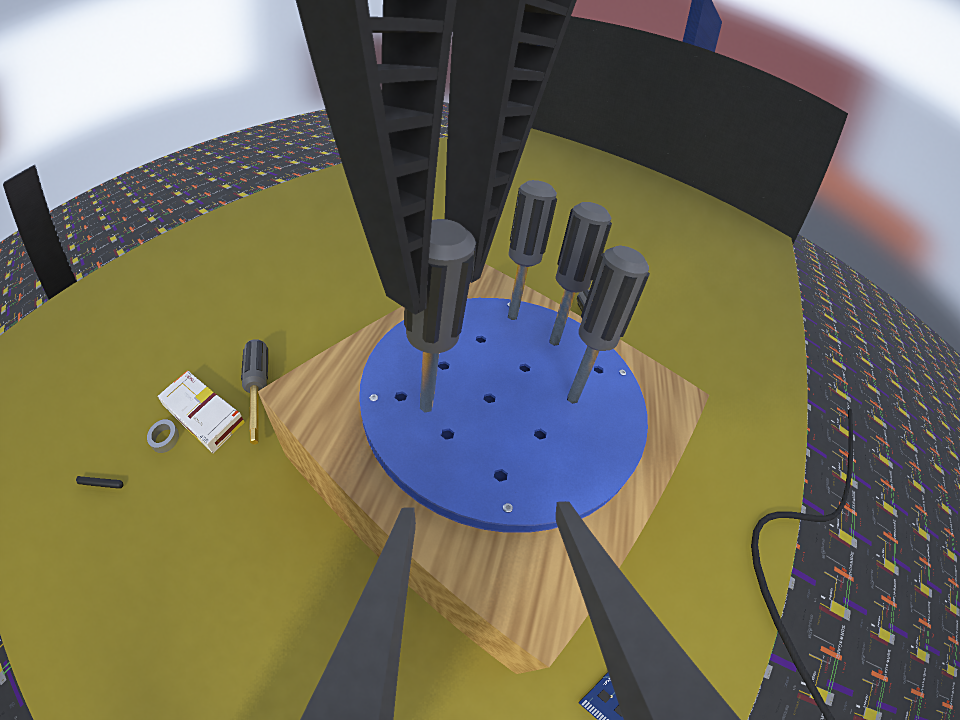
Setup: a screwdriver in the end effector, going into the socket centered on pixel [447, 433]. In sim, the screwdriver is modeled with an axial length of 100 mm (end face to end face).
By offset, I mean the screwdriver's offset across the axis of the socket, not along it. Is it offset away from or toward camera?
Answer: Away
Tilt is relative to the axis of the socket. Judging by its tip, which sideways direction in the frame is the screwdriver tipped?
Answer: Left
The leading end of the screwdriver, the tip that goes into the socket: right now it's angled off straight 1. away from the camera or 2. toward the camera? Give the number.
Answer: 1
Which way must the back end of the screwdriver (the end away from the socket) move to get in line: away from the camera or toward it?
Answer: Away from the camera
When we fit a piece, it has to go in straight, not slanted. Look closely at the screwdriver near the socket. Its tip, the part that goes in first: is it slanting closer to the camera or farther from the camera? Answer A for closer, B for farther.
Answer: B
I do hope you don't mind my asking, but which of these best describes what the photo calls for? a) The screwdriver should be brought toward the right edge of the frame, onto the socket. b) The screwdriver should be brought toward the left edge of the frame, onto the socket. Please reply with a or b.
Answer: a
